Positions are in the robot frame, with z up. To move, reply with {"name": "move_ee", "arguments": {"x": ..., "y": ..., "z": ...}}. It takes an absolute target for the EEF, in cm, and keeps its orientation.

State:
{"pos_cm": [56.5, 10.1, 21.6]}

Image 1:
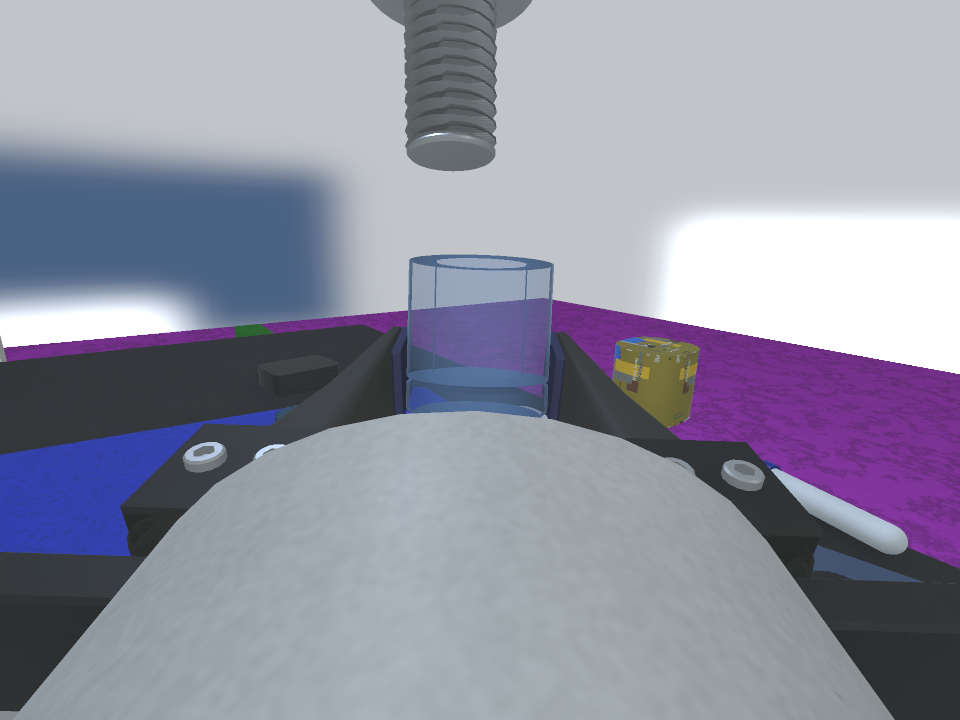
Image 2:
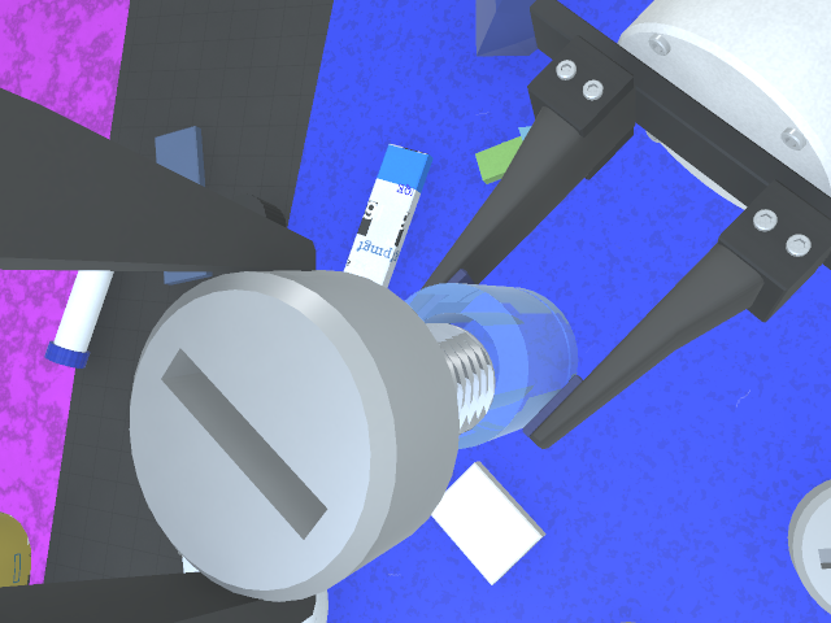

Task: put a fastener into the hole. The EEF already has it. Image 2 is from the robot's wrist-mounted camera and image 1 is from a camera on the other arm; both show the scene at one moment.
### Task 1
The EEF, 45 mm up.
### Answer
{"name": "move_ee", "arguments": {"x": 56.5, "y": 10.1, "z": 26.1}}
